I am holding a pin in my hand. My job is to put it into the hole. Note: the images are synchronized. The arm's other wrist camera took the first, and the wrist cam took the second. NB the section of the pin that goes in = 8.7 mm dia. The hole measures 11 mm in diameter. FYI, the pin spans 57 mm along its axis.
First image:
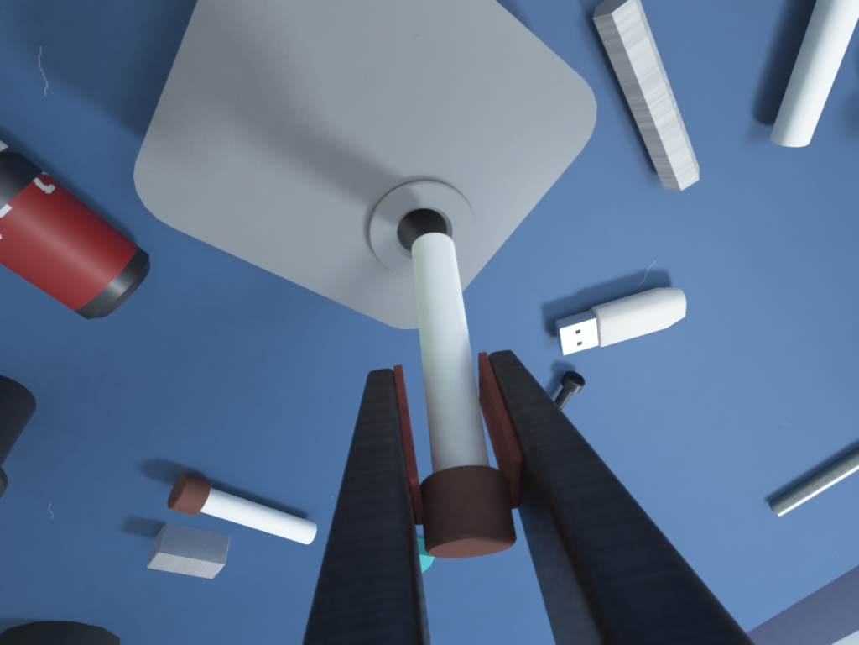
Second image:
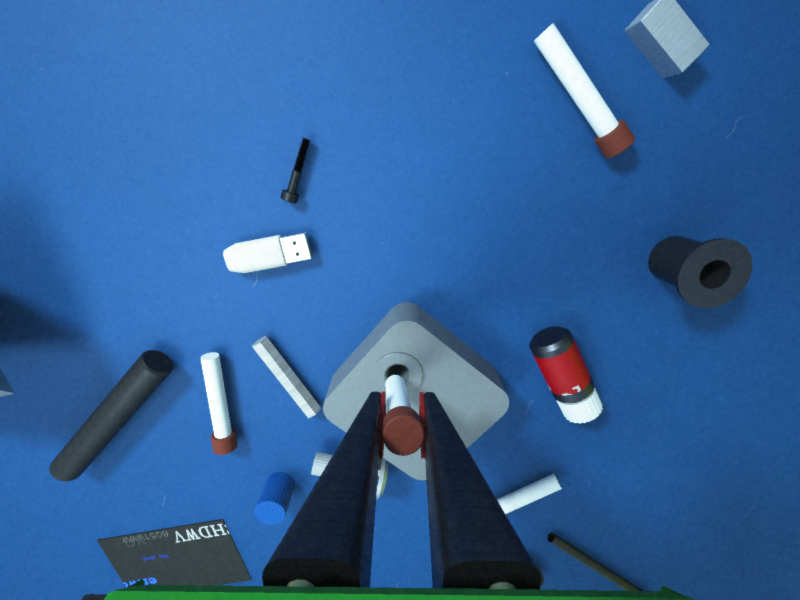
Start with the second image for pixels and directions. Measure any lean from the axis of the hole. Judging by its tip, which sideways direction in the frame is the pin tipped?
Left
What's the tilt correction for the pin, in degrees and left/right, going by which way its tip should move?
3° right
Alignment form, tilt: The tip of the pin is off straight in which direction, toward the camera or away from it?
The tip is off straight by 16° away from the camera.
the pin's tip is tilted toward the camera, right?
no
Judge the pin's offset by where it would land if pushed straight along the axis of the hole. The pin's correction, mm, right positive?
1.2 mm
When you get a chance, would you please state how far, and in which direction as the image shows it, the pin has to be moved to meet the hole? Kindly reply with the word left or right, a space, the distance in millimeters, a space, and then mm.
right 1.2 mm
